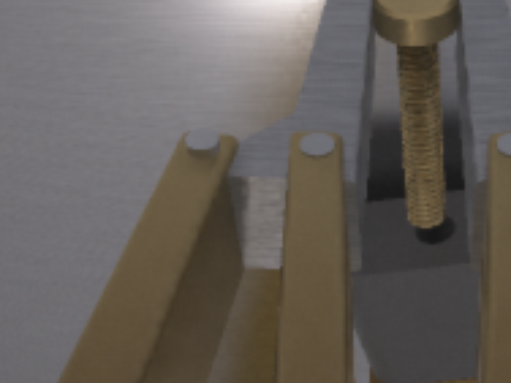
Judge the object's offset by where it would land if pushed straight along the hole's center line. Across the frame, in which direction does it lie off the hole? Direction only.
left
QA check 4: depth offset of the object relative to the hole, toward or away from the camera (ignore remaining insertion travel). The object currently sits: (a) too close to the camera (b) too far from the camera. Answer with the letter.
a
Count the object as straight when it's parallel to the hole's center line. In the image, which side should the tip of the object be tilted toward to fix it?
Right
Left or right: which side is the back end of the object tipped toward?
Right
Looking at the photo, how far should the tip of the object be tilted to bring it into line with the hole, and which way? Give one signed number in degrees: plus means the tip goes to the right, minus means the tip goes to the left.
8°
